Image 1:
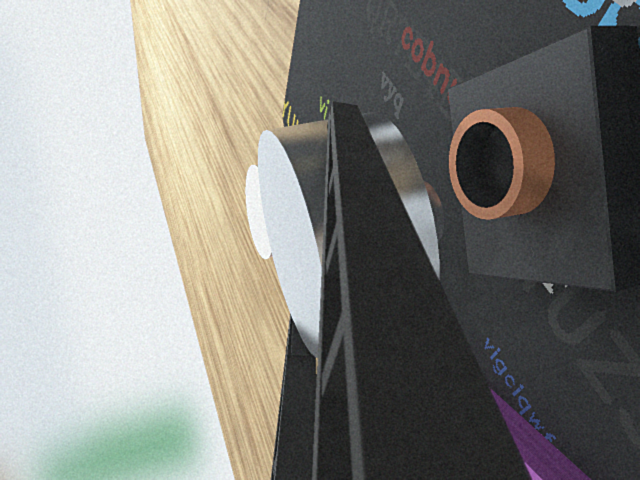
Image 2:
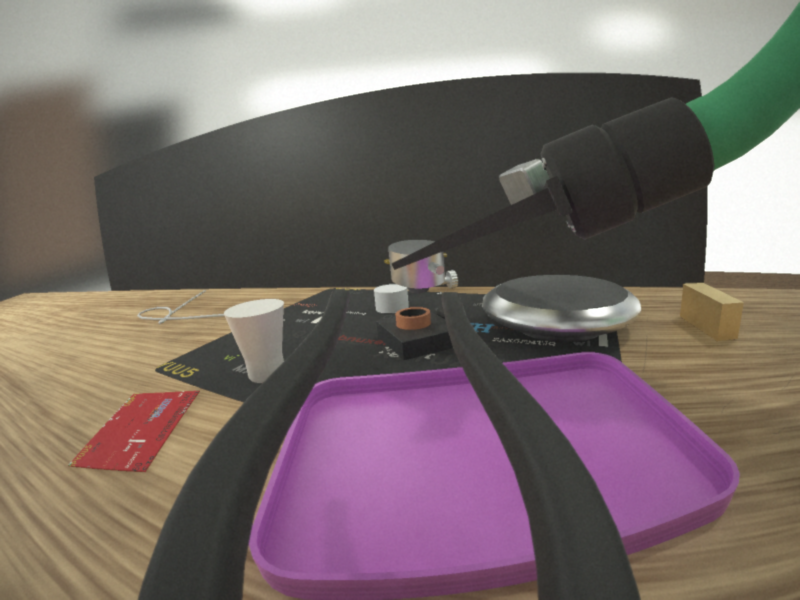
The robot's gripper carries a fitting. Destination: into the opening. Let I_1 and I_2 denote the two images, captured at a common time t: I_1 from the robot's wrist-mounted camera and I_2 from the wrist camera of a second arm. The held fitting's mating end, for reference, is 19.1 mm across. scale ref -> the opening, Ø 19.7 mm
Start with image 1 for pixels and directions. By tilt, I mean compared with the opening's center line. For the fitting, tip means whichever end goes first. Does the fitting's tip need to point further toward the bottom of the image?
Yes
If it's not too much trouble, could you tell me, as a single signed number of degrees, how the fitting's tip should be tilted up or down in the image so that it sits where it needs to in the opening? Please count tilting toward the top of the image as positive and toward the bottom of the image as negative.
-5°
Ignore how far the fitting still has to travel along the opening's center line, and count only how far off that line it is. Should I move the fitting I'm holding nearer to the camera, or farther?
I should move it farther.
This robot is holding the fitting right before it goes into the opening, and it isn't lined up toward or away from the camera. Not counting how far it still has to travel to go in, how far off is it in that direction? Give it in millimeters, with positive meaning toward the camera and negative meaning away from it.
+2.2 mm
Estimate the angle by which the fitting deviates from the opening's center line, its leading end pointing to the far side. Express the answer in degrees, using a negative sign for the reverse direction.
-3
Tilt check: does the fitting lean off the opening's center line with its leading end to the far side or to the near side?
near side
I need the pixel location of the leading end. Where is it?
(425, 212)
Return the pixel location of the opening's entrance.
(482, 165)
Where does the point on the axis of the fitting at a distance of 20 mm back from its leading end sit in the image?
(339, 233)
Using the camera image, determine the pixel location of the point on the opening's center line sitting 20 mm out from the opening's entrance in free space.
(407, 174)
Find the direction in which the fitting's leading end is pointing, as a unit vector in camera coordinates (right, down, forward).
[0.92, -0.23, 0.31]
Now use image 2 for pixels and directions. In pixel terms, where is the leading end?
(418, 289)
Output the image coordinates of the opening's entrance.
(412, 312)
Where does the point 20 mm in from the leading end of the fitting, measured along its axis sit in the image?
(416, 262)
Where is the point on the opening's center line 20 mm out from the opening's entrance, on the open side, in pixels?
(410, 285)
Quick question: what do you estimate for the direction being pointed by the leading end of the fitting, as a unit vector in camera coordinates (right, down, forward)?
[0.09, 0.93, 0.36]
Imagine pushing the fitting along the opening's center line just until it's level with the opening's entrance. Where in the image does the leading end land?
(420, 314)
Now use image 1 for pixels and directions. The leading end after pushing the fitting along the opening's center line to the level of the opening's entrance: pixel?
(493, 201)
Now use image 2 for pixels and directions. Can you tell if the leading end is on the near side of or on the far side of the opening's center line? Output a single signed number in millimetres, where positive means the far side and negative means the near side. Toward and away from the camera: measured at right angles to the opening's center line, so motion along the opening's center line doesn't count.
-7.0
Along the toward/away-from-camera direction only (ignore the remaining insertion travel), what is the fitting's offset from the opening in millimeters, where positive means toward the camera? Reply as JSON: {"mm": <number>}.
{"mm": 7.0}
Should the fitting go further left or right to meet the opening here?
left
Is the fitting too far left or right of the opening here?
right
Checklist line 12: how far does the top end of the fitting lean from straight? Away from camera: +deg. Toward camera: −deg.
-6°
